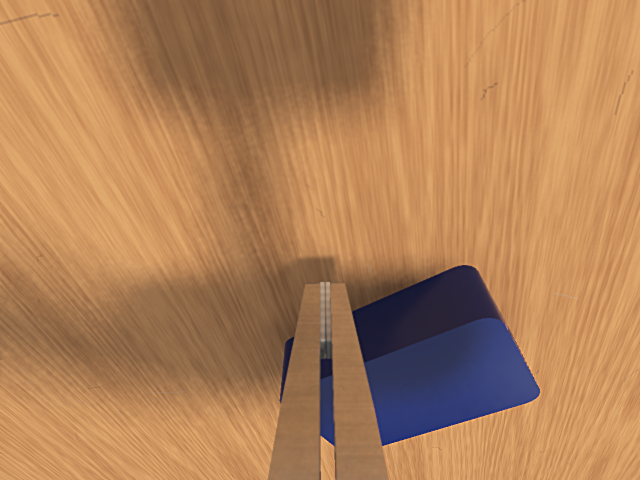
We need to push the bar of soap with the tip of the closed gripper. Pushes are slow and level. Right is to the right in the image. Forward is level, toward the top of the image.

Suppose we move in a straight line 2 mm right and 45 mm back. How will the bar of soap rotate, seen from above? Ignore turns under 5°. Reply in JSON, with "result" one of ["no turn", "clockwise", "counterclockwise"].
{"result": "counterclockwise"}

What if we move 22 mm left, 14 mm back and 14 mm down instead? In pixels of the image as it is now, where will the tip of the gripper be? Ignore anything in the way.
[259, 291]
